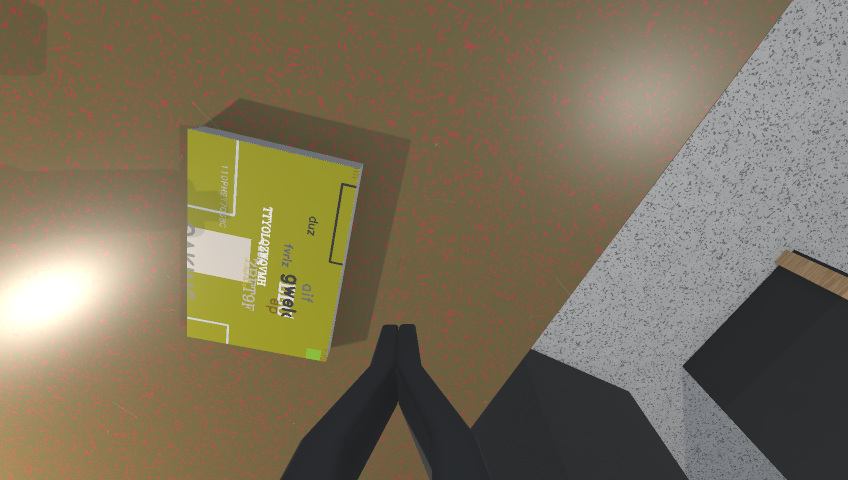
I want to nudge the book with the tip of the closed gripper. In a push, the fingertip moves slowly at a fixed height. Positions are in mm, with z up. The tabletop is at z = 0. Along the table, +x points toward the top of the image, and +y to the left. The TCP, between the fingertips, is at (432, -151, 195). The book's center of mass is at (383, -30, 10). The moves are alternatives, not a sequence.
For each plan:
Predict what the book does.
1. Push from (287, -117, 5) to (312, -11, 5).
It slides, and turns clockwise by about 30° (seen from above).
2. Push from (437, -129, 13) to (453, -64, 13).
It slides, and turns counterclockwise by about 20° (seen from above).
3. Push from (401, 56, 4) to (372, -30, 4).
It slides, and turns counterclockwise by about 15° (seen from above).
